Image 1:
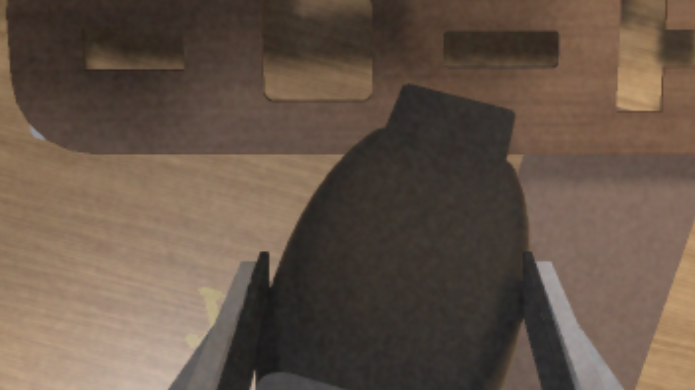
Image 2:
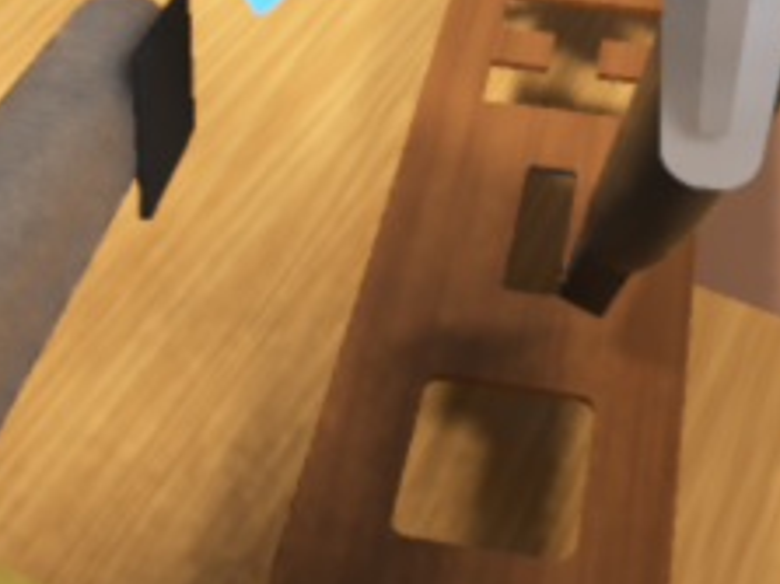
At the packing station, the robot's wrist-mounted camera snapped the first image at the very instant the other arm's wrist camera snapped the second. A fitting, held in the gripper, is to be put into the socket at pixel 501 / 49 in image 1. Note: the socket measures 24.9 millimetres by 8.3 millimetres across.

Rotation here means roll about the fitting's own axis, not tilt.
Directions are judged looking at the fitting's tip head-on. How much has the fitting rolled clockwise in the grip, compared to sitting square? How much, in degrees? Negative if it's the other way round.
-9
